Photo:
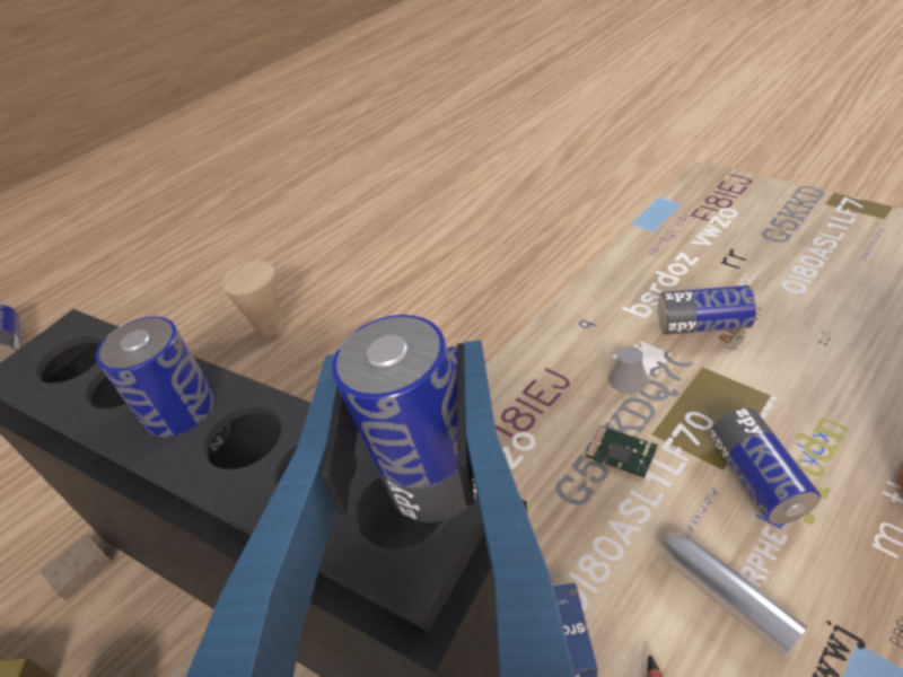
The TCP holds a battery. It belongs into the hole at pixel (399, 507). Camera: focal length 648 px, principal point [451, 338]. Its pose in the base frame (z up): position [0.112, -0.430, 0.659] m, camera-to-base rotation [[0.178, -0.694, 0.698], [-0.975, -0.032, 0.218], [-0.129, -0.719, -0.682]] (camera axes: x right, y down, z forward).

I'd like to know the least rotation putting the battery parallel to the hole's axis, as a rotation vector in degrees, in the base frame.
[4, 1, 0]
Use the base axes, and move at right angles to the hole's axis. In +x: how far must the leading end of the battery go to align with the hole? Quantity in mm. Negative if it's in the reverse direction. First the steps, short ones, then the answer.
Move right ≈ -12.1 mm, along [0.45, -0.89, 0.00]
Move away from the camera ≈ 6.8 mm, along [0.89, 0.45, 0.00]
x: -12.1 × 0.45 + 6.8 × 0.89 = 0.6 mm
=> +0.6
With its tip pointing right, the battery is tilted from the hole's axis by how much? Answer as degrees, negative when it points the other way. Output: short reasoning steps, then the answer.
Tip at [436, 480]
50 mm back along its center line: [387, 352]
If it were straight, that would be at [403, 350]
The difference has a component of 15.5 px left
At about 4.55 px/mm, that's 15.5 / 4.55 = 3.4 mm
Its top leans asin(3.4 / 50) = 4° that way, so its tip points right
=> +4
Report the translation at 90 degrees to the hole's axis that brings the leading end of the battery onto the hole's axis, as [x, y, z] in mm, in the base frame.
[0.6, 13.9, 0.0]
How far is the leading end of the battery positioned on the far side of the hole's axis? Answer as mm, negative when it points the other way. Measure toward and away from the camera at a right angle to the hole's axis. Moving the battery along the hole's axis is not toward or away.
-6.8
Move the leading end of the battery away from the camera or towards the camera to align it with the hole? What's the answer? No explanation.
Away
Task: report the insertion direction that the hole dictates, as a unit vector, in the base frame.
[0.00, 0.00, -1.00]
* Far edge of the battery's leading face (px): [424, 444]
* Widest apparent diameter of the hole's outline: 91 px
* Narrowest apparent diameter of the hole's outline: 76 px
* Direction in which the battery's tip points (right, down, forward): [0.20, 0.71, 0.68]
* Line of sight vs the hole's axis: 34 deg
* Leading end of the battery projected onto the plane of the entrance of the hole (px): [444, 513]
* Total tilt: 4 deg
